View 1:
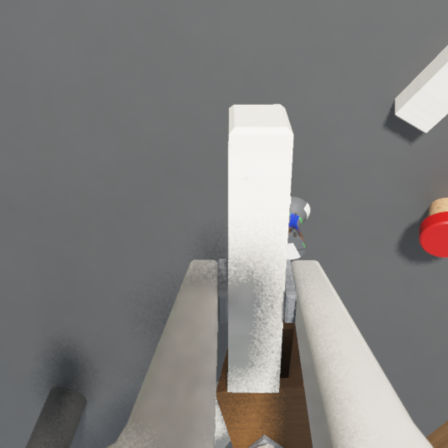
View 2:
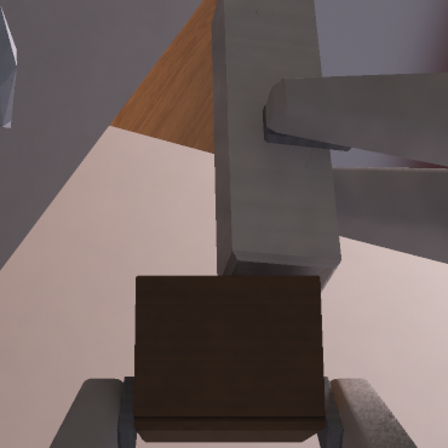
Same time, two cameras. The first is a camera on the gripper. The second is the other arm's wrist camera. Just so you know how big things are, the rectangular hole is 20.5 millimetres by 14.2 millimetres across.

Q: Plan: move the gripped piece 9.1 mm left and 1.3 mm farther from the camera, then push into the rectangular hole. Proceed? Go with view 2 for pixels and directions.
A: No. Swing the gripped piece's rear end 15 degrees closer to the camera, pivoting on its tip. Turn it 10 degrees clockwise, as seen from its rear end. Then make that move, and guide it straight in.
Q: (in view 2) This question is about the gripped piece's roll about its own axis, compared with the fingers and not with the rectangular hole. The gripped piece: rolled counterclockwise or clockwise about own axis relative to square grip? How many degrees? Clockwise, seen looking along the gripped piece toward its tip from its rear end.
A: 0 degrees
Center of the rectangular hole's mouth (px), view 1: (264, 351)
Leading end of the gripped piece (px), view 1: (251, 369)
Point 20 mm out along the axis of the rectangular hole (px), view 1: (247, 290)
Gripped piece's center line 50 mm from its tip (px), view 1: (256, 191)
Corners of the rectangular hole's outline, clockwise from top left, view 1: (245, 331), (293, 326), (287, 375), (233, 380)
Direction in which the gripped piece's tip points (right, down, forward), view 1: [0.01, 0.90, 0.45]
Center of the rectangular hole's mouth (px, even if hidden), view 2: (224, 293)
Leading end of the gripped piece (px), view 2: (278, 280)
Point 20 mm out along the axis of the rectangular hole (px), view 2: (223, 184)
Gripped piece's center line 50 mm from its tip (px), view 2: (264, 63)
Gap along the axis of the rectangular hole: 1.8 mm
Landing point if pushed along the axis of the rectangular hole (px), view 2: (278, 290)
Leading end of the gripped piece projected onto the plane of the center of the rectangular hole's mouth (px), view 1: (253, 375)
